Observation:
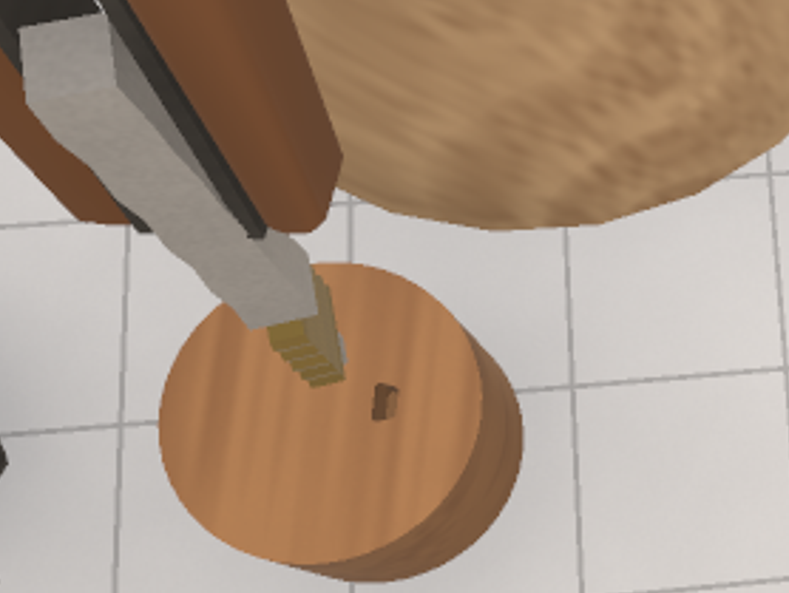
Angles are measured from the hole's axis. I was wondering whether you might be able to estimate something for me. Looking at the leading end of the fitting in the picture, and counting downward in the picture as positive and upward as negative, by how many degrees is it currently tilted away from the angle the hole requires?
+7°
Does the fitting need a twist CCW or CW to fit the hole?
It needs an 18° twist CW.
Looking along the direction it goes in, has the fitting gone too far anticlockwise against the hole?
Yes
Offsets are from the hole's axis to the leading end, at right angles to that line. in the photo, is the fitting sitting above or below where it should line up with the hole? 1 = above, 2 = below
1
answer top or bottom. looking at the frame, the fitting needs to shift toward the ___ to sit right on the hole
bottom
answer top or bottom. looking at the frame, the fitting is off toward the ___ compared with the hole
top
